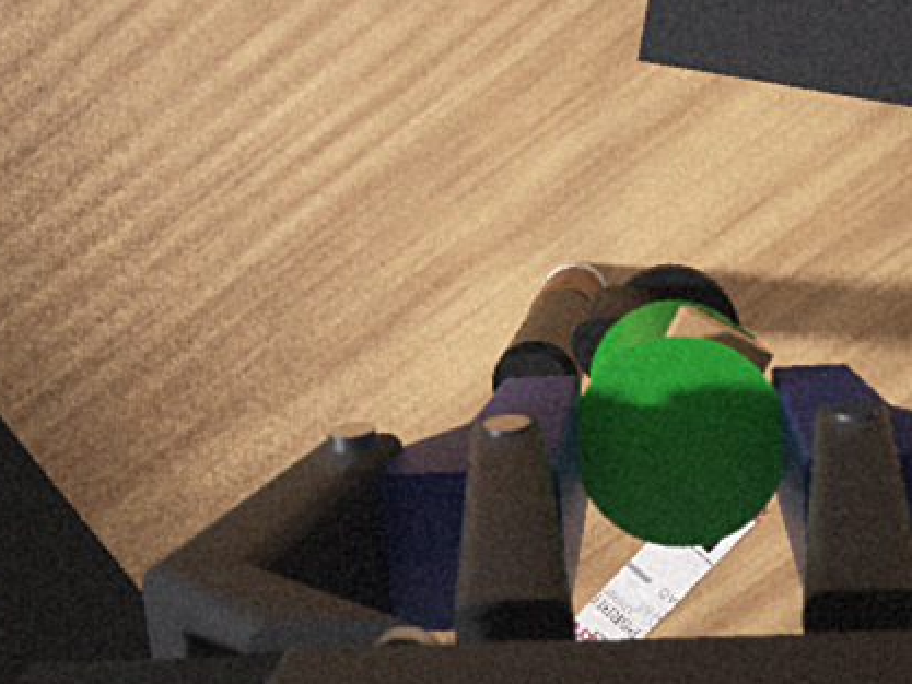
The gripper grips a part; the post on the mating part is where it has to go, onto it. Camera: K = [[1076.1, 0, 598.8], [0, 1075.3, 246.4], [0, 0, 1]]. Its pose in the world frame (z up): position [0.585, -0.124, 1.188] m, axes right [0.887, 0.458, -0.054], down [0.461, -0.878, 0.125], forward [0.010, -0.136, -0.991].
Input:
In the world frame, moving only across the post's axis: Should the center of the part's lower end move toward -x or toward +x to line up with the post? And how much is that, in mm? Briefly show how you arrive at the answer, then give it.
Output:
Move to the right ≈ -26.1 mm, along [0.89, 0.46, 0.00]
Move toward the bottom of the picture ≈ 12.0 mm, along [0.46, -0.89, 0.00]
x: -26.1 × 0.89 + 12.0 × 0.46 = -17.7 mm
Answer: -x, 17.7 mm

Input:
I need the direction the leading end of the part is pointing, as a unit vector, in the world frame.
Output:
[0.02, -0.05, -1.00]

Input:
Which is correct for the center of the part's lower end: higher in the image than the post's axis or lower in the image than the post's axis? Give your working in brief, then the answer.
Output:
Leading end at (670, 330), post at (534, 386)
Gap along the axis ≈ 3.2 mm
Pushed straight on, it lands at (670, 327)
Its miss has a component of 61.1 px toward the top of the picture
Scale that way ≈ 5.09 px/mm
Offset = 61.1 / 5.09 = 12.0 mm
Answer: higher

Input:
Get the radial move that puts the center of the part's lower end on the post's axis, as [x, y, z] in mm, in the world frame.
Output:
[-17.7, -22.6, 0.0]

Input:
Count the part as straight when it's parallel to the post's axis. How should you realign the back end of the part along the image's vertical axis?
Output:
Tilt it down

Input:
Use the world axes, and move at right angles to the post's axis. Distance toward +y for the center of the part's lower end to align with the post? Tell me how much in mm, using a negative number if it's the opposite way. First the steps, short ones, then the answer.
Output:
Move to the right ≈ -26.1 mm, along [0.89, 0.46, 0.00]
Move toward the bottom of the picture ≈ 12.0 mm, along [0.46, -0.89, 0.00]
y: -26.1 × 0.46 + 12.0 × -0.89 = -22.7 mm
Answer: -22.7

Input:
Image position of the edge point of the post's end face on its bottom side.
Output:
(534, 419)

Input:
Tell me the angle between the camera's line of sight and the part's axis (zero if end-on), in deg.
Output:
9°

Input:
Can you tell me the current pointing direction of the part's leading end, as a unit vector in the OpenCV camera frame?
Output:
[0.05, -0.07, 1.00]

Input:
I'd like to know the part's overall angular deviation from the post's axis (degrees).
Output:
3°
